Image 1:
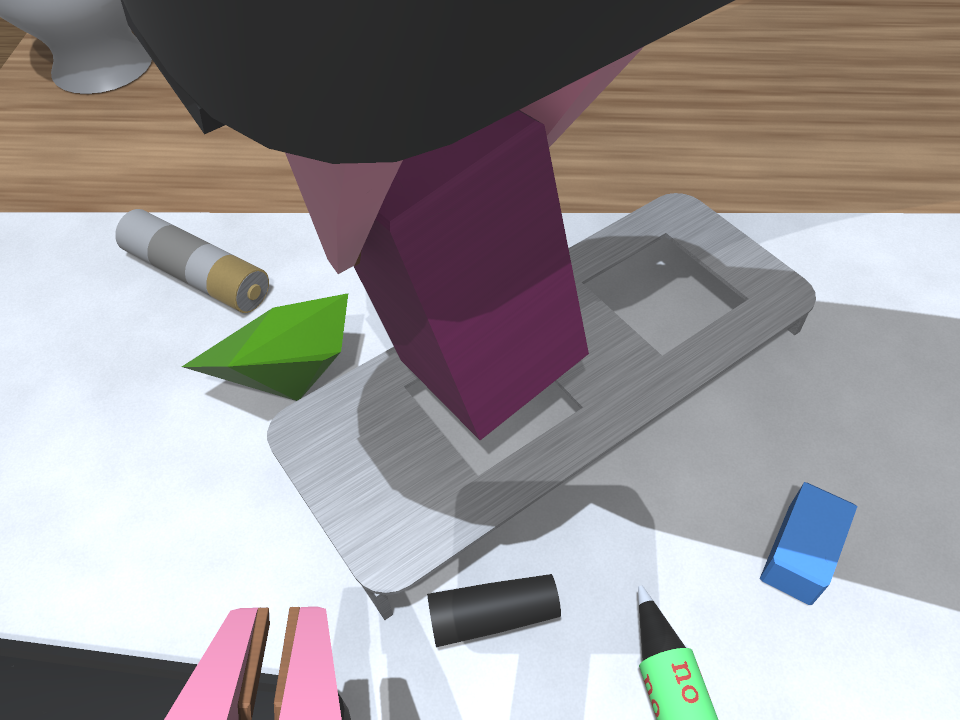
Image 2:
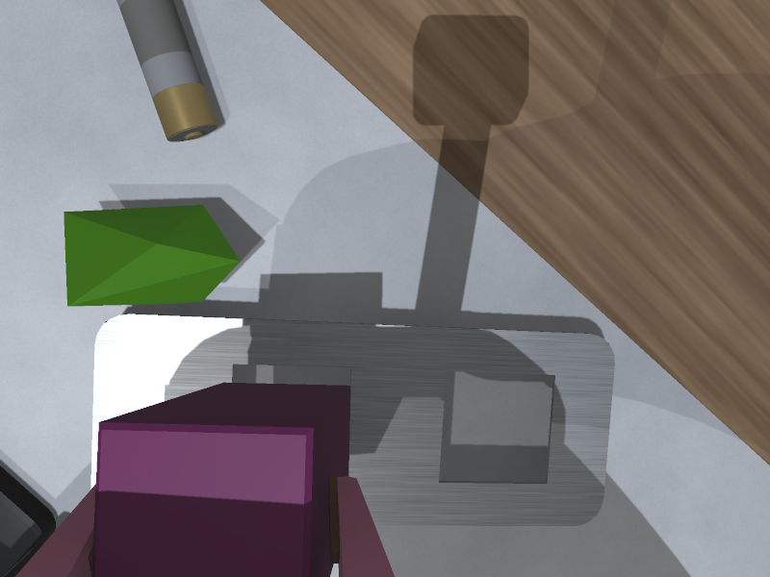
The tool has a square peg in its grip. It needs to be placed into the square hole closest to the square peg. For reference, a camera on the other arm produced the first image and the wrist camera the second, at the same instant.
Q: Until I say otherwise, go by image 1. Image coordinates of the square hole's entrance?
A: (492, 396)

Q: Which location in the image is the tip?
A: (492, 359)

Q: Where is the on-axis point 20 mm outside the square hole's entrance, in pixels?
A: (491, 359)

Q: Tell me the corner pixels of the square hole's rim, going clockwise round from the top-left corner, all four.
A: (403, 386), (504, 327), (583, 407), (477, 476)

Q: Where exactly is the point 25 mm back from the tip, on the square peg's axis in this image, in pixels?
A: (473, 305)

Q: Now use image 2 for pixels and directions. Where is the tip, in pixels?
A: (285, 448)

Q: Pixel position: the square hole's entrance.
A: (289, 423)

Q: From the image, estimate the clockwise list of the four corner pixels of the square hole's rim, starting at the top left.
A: (232, 364), (351, 368), (345, 481), (227, 480)

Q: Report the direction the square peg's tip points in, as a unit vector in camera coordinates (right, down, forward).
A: [0.03, 0.06, 1.00]

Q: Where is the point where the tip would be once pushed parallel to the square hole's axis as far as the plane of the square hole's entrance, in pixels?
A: (288, 427)

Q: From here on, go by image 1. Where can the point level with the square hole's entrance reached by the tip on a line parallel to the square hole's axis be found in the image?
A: (493, 400)

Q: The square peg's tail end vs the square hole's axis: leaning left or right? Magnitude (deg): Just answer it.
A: 11.3 deg left

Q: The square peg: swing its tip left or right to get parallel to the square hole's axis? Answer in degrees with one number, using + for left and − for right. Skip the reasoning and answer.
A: 11.3

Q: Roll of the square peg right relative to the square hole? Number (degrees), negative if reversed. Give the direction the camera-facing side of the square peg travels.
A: 1.8

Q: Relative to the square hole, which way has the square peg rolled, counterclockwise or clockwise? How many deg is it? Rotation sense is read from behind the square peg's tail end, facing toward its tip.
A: 1.8 deg counterclockwise

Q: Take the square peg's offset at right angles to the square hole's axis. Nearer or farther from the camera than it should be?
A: nearer

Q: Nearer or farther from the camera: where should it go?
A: farther

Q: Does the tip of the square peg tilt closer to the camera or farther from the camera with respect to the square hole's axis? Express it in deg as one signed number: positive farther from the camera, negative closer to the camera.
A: -0.6

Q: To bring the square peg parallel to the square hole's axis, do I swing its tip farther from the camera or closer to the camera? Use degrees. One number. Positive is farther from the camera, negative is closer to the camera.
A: 0.6

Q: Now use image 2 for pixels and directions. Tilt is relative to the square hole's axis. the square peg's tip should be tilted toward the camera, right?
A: yes

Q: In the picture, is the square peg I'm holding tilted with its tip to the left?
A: No

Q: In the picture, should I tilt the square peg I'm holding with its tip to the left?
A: Yes
